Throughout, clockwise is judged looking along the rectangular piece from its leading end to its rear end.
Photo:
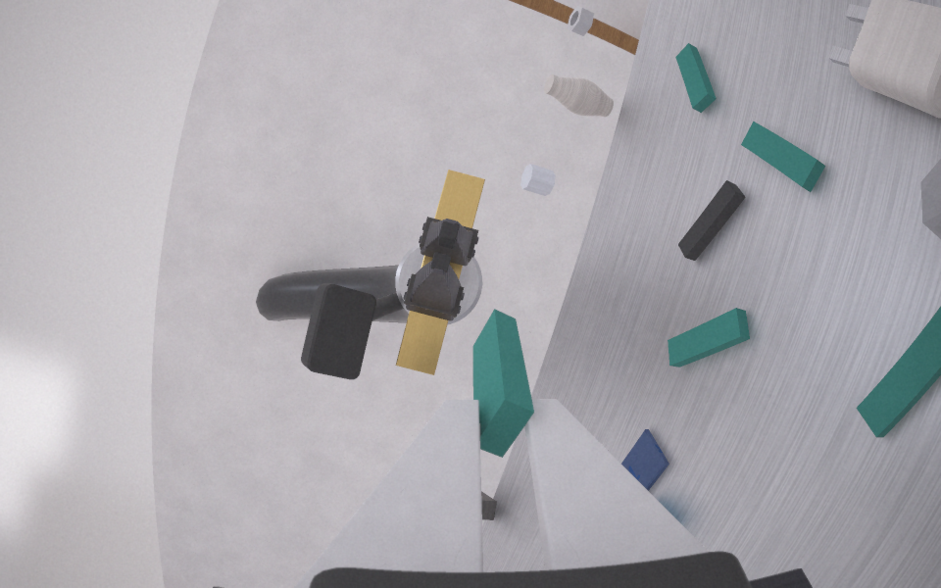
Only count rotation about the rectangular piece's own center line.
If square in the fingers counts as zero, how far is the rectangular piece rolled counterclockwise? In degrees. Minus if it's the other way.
27
